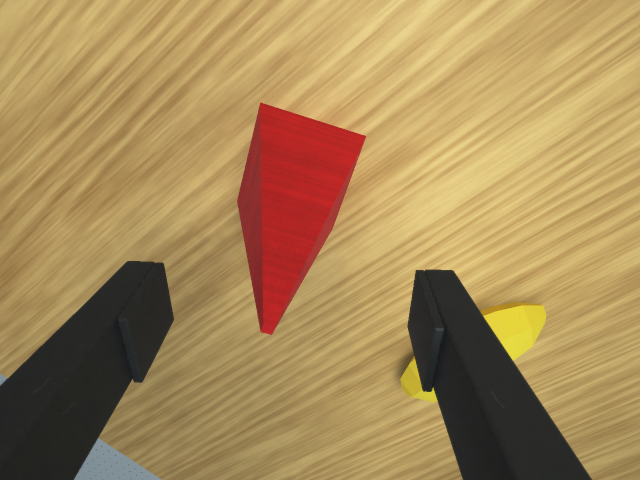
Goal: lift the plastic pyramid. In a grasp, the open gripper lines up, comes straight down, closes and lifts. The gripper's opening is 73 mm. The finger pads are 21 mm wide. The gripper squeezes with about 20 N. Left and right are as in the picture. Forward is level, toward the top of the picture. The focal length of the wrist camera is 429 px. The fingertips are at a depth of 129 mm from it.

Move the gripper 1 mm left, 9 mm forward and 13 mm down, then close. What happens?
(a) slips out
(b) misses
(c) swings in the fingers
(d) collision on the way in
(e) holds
e

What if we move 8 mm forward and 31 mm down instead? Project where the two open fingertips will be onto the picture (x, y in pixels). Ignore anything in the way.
(194, 222) and (399, 227)

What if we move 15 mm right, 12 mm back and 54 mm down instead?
(252, 242) and (423, 246)
